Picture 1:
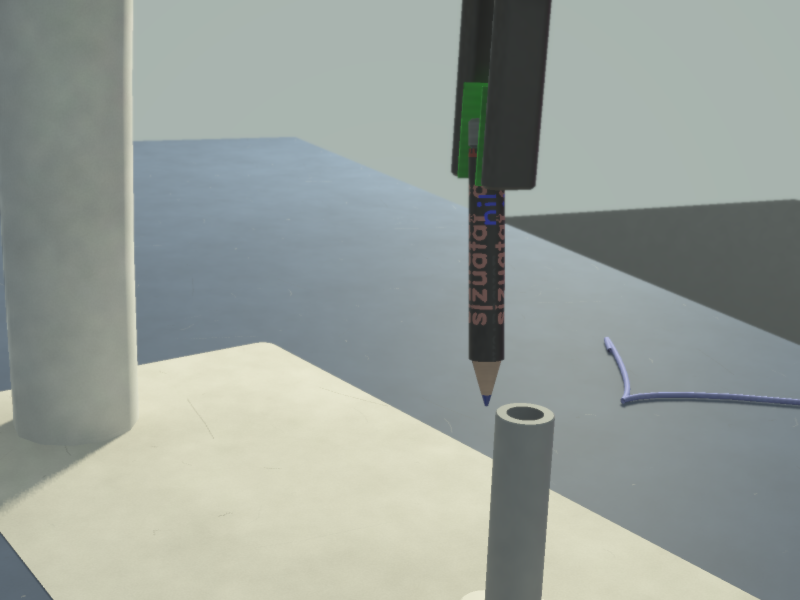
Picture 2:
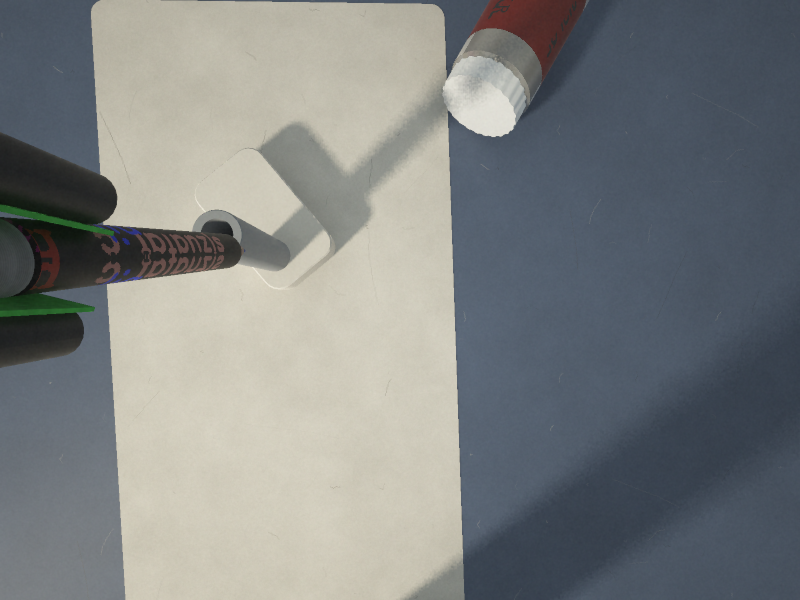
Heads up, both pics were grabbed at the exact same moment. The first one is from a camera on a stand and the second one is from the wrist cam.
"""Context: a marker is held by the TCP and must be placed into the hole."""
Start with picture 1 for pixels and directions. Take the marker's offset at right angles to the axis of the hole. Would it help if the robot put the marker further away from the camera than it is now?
Yes
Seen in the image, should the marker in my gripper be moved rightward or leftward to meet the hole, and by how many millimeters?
Rightward, 12.5 mm
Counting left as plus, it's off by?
12.5 mm
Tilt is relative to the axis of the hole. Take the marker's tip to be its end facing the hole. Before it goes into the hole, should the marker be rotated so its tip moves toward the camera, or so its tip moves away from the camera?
It should be rotated so its tip moves away from the camera.
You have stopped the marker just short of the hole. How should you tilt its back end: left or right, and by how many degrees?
Right, 3°
